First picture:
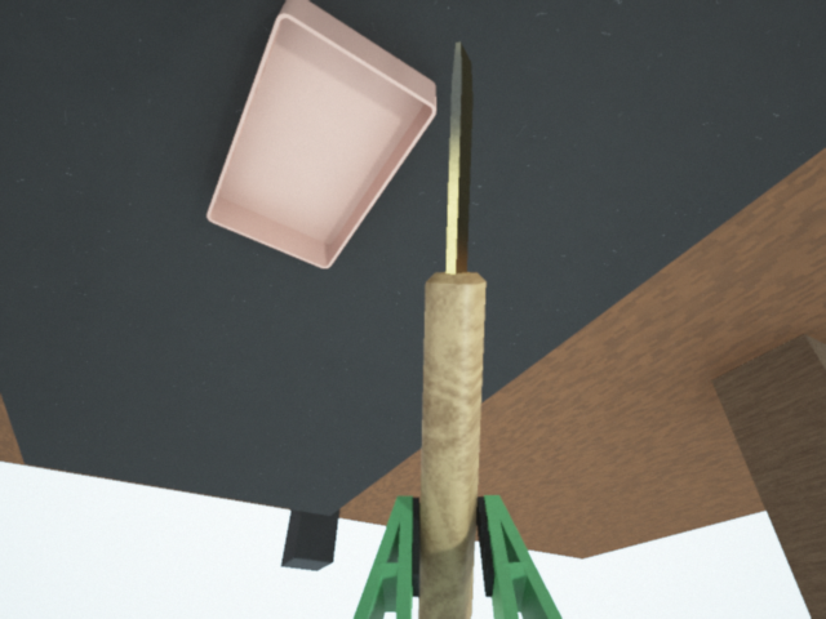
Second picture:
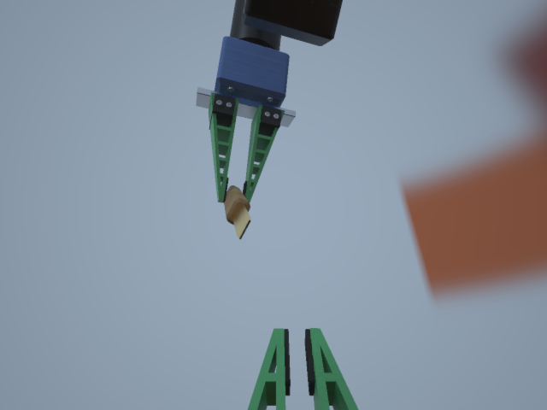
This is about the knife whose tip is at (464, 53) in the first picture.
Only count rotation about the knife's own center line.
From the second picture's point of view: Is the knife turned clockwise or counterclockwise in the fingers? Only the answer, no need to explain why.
Clockwise
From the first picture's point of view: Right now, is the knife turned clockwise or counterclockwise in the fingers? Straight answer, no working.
Counterclockwise
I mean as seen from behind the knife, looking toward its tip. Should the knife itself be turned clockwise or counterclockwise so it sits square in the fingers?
Clockwise
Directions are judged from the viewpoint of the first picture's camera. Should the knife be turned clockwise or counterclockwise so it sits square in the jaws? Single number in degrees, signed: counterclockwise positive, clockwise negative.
-17.4
